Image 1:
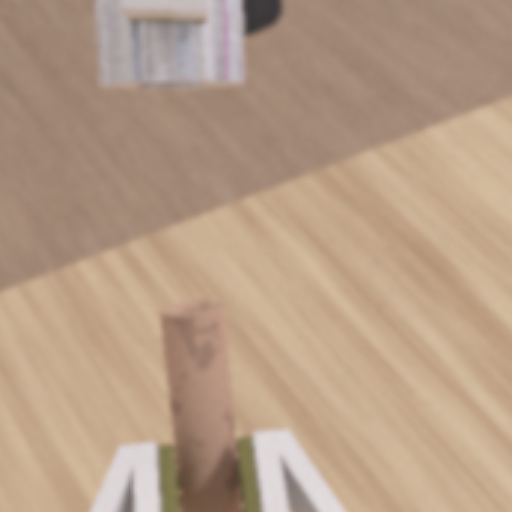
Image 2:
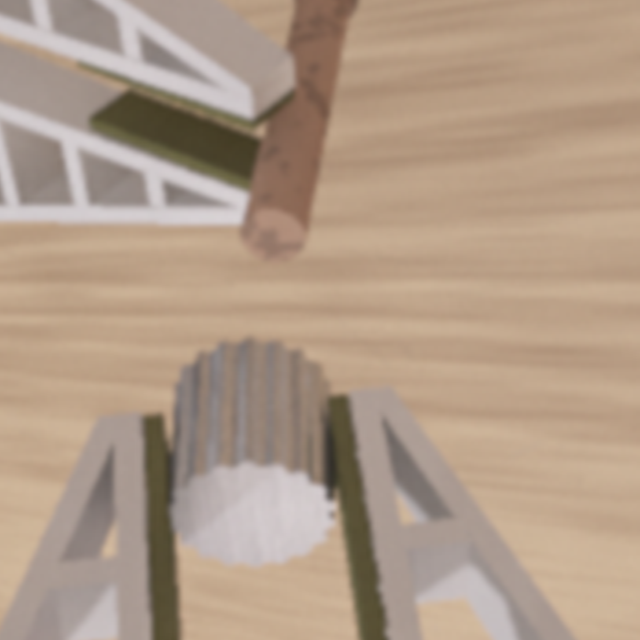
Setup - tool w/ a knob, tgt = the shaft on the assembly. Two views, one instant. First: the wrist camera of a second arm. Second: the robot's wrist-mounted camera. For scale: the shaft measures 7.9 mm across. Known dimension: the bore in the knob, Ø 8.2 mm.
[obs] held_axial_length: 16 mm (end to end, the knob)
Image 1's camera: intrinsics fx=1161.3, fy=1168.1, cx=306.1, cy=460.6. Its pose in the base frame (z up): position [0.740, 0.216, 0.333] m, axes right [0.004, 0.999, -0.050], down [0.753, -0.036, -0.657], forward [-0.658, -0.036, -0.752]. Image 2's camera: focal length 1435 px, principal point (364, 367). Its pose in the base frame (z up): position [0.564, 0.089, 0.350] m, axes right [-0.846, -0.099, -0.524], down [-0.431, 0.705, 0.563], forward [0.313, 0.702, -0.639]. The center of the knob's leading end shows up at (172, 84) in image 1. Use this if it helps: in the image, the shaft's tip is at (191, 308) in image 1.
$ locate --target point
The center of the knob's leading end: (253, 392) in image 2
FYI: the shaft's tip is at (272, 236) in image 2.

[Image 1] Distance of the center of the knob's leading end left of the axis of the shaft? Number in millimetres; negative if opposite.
-0.3

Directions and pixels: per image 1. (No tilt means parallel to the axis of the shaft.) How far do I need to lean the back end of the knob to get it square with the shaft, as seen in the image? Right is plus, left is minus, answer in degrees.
-3°

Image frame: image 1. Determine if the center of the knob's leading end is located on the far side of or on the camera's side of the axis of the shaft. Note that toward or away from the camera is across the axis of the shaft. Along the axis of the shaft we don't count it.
Far side

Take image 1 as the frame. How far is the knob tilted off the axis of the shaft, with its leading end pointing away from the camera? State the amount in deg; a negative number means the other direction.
-8

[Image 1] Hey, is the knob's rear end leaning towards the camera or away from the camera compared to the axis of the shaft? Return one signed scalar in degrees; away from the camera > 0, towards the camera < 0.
8

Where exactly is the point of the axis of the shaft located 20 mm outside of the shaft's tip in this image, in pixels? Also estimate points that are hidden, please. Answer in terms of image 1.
(175, 139)

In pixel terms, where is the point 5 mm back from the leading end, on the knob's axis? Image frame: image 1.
(170, 38)

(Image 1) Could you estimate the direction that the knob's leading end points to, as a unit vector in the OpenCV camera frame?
[0.02, 0.97, 0.25]

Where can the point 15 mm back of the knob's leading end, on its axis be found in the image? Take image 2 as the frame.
(251, 505)

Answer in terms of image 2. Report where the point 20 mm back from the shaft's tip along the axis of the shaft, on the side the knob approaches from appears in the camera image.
(247, 351)

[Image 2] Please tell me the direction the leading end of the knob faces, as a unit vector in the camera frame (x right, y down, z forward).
[-0.04, -0.72, 0.69]

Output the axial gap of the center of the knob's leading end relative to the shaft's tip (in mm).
25.9 mm

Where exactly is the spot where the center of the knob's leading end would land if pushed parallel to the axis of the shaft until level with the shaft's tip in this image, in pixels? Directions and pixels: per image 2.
(285, 238)

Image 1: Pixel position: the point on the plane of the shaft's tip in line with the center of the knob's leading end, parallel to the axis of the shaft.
(194, 305)

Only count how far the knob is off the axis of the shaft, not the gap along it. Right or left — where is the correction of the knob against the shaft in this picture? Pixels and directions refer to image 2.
Left

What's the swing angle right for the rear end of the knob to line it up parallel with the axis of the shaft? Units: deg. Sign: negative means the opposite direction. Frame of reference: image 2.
-8

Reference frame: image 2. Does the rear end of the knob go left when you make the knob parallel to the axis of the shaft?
Yes
